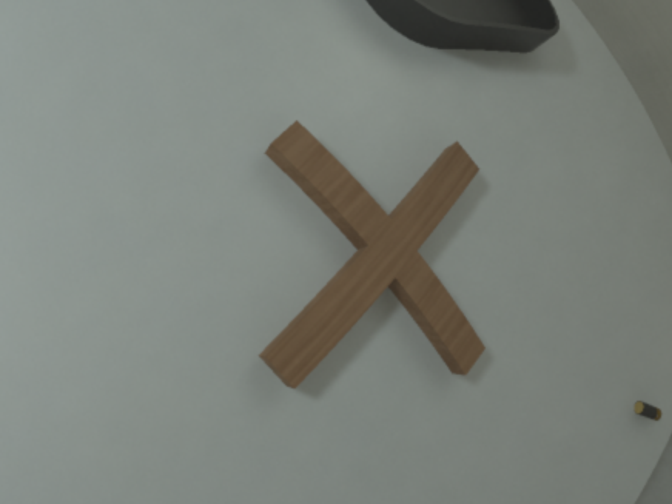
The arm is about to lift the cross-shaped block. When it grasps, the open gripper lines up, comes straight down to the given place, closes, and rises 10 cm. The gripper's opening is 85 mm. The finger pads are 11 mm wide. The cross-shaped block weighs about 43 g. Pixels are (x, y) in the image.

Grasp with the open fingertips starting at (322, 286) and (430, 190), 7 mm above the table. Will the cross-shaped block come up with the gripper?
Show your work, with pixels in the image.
Way in: a finger hits the cross-shaped block at (443, 198).
Answer: No
